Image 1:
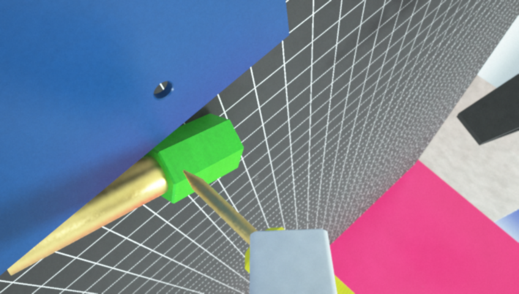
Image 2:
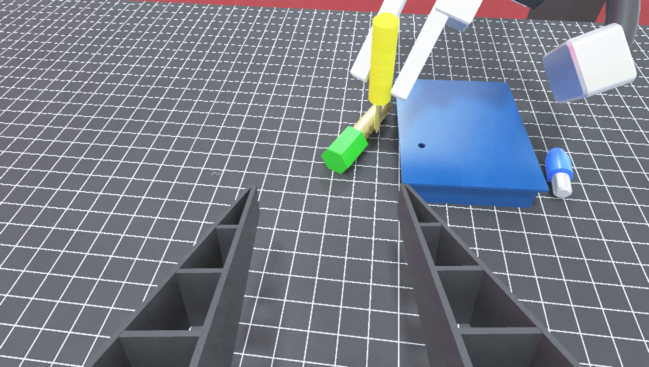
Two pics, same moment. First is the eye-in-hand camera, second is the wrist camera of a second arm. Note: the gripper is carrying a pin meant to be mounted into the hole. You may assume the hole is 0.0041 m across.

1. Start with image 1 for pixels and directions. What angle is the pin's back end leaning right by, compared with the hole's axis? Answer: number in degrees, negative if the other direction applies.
5
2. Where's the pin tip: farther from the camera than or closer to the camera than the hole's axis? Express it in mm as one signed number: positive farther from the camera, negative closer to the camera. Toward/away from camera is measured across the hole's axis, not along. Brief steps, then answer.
Image 1: tip at [183, 170], hole at [163, 90]
Image 2: tip at [376, 132], hole at [421, 145]
Let g be the gap along the axis, d the offset away from image 1's camera, and s the offset to the right in image 1
s ≈ -8.1 mm
In image 1 it looks 17.5 mm out along the axis: 0.79 g + 0.61 d + 0.04 s = 17.5
In image 2 it looks -28.1 mm across the axis (right is positive): -0.97 d + 0.24 s = -28.1
Solving: g = 1.7 mm, d = 27.0 mm
Final answer: 27.0
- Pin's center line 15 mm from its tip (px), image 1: [225, 210]
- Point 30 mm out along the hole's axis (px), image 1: [268, 202]
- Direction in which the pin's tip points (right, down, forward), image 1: [-0.72, -0.61, 0.34]
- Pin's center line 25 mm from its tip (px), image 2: [379, 101]
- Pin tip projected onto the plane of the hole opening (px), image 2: [376, 135]
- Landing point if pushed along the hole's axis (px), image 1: [179, 165]
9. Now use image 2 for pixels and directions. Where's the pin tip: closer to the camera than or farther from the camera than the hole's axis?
Farther
